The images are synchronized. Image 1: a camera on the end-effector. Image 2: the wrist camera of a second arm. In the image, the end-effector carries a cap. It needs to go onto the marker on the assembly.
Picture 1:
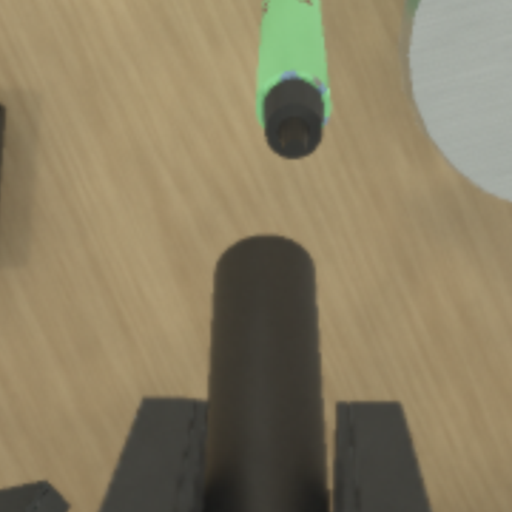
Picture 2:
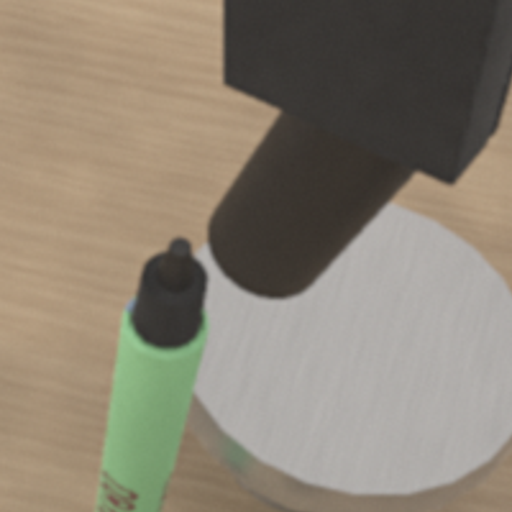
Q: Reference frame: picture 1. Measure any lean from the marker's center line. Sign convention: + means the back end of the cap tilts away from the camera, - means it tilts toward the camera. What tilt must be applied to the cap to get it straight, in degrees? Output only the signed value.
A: -14
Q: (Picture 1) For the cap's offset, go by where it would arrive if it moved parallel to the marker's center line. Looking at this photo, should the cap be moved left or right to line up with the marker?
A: It should be moved right.
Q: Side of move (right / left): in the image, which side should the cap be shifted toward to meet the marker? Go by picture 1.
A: Right
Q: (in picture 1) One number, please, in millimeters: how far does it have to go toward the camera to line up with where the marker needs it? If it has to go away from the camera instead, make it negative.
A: +11 mm
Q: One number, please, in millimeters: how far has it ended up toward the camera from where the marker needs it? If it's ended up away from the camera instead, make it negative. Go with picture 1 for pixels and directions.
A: -11 mm
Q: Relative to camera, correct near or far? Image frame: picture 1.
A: Near
